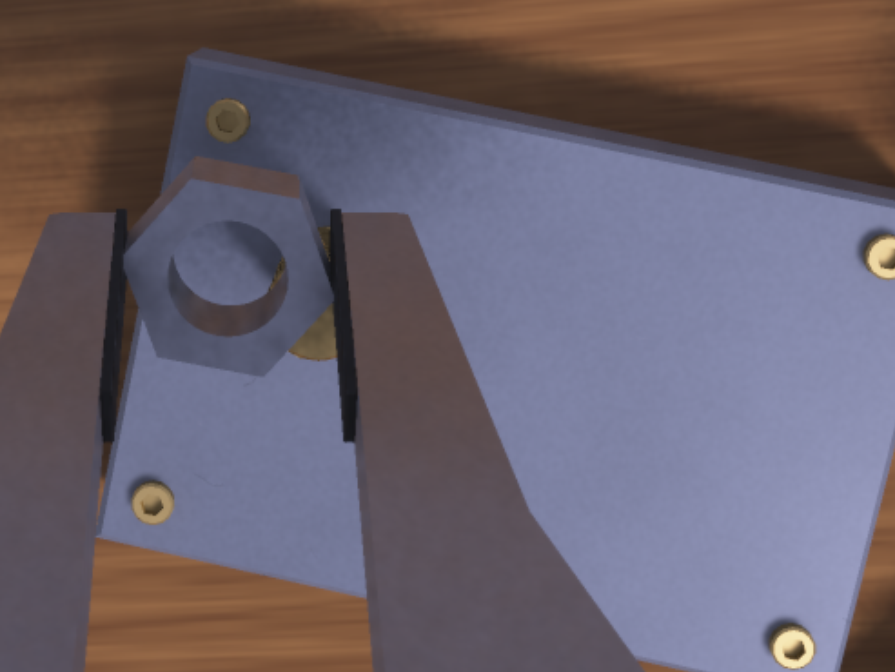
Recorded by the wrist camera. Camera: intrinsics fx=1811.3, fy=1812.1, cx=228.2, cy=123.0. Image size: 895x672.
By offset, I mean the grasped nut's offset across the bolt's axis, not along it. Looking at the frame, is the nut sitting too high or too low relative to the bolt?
Too high
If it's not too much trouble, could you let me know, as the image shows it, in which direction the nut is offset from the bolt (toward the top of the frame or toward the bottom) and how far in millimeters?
Toward the top of the frame, 6.4 mm
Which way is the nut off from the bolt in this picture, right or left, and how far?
Left, 7.5 mm
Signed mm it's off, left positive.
7.5 mm
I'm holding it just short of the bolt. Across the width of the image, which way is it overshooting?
To the left.
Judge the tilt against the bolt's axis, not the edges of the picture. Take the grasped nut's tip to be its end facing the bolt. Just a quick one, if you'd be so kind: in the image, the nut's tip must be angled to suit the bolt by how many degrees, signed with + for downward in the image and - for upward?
+6°
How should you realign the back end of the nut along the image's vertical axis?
Tilt it up
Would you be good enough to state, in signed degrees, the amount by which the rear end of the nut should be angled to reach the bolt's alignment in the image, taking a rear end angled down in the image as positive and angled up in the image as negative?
-6°
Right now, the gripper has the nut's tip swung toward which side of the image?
Left
